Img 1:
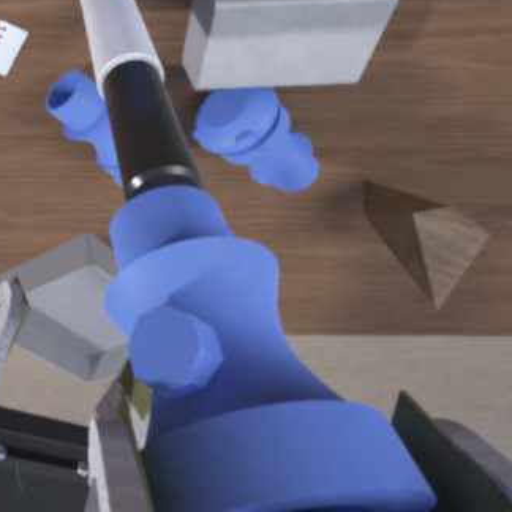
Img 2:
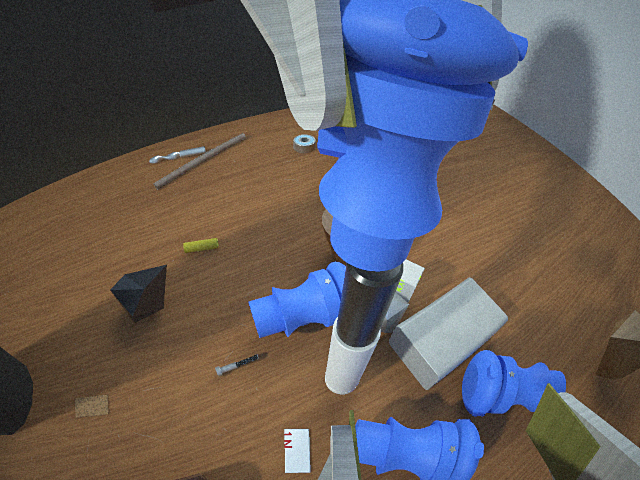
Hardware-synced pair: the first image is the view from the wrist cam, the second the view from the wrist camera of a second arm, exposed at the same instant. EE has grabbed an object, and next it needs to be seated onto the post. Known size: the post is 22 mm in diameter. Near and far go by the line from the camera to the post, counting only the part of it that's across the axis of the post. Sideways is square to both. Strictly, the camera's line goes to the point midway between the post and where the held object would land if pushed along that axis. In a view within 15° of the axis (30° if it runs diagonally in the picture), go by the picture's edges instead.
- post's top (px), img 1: [164, 197]
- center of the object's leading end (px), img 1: [163, 223]
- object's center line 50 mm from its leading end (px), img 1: [249, 447]
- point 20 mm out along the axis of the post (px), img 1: [182, 258]
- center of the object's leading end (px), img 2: [370, 240]
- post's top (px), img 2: [376, 261]
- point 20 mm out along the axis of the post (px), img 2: [386, 223]
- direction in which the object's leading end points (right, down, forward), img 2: [-0.08, 0.71, 0.70]
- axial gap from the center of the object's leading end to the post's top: 10.9 mm
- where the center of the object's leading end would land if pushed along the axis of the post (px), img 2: [365, 260]
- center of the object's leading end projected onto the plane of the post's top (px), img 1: [154, 191]

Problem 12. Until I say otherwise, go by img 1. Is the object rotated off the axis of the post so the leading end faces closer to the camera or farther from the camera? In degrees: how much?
0°

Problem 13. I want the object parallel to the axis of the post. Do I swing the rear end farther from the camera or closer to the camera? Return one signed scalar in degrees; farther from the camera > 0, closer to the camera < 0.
0

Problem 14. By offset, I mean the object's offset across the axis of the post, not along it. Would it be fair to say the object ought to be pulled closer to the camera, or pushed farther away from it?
pushed

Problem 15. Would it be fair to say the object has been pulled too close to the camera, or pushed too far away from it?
pulled

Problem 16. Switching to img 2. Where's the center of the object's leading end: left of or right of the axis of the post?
left

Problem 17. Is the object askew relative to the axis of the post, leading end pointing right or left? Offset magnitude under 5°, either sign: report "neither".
neither

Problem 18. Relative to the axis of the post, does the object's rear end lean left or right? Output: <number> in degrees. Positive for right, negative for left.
2

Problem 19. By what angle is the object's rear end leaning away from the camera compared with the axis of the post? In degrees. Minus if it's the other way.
4
